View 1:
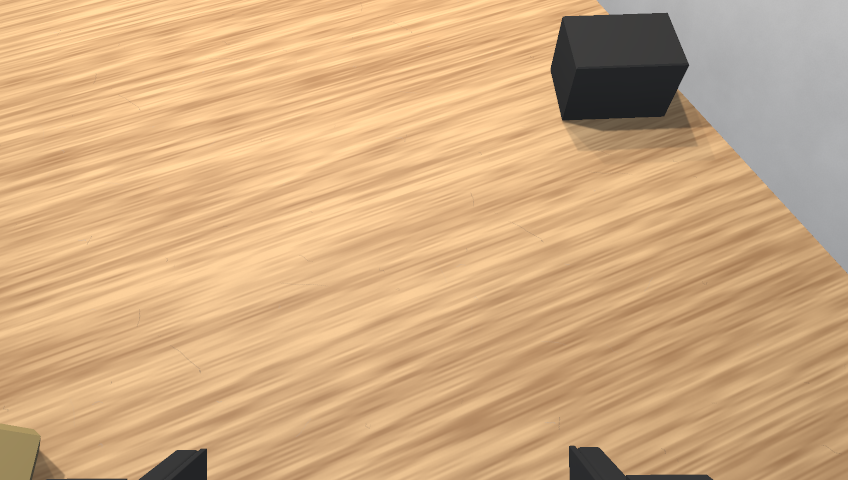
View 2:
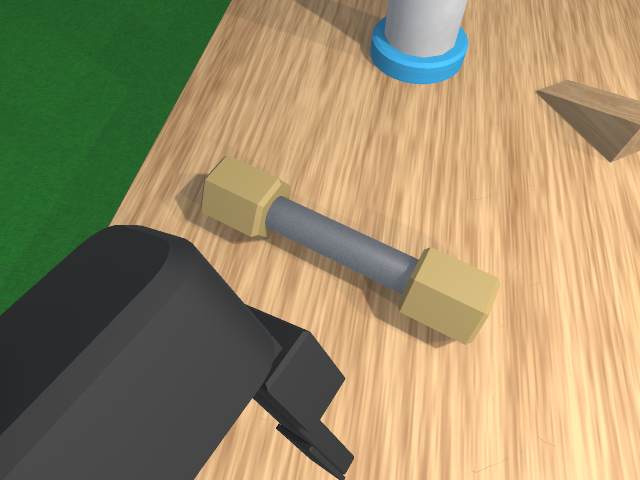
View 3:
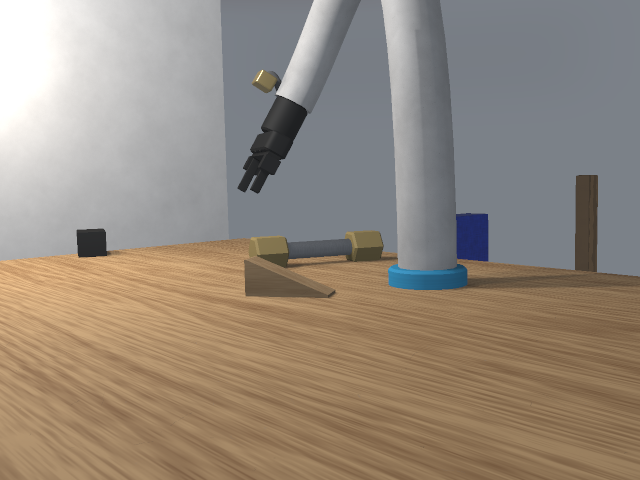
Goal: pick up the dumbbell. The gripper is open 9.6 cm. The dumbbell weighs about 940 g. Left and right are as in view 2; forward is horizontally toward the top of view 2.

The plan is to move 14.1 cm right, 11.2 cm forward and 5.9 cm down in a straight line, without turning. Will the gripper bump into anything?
No
